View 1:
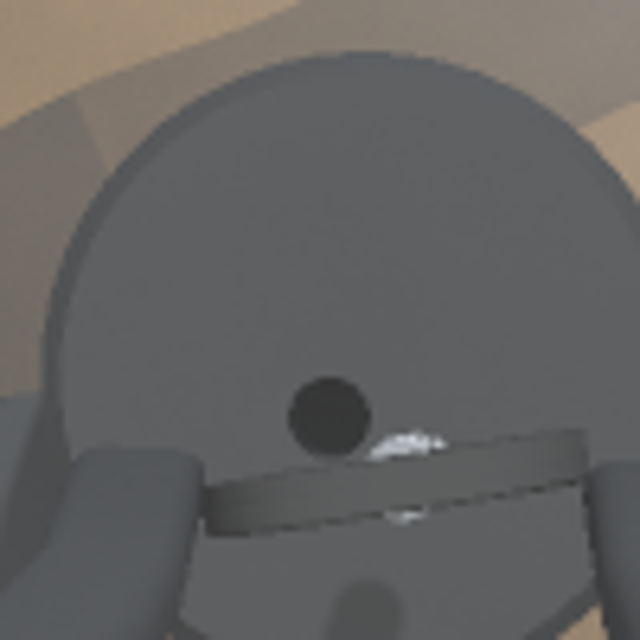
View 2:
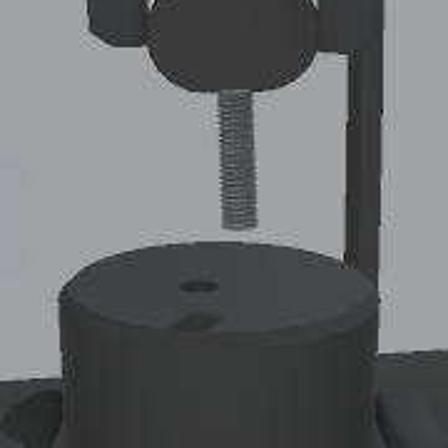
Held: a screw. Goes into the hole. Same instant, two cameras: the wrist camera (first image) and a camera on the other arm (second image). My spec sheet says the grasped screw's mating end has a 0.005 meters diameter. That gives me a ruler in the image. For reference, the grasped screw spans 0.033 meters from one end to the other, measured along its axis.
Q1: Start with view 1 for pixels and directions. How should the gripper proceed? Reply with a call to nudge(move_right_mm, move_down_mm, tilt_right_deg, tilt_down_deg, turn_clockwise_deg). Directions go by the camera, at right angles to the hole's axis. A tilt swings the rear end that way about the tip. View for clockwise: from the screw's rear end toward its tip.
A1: nudge(-6.0, -3.2, 2, 1, 0)
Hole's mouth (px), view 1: [329, 418]
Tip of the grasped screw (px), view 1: [416, 470]
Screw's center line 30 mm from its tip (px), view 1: [390, 486]
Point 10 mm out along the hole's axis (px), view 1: [323, 421]
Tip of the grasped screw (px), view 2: [240, 226]
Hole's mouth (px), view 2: [199, 286]
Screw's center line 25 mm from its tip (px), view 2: [233, 37]
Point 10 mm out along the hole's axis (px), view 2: [198, 216]
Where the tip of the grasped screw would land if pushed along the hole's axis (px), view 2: [239, 295]
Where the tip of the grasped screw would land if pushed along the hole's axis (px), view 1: [417, 464]
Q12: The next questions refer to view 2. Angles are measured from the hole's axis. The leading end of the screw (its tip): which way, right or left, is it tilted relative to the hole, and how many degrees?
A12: Right, 2°
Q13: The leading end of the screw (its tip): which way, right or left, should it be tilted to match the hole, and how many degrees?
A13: Left, 2°
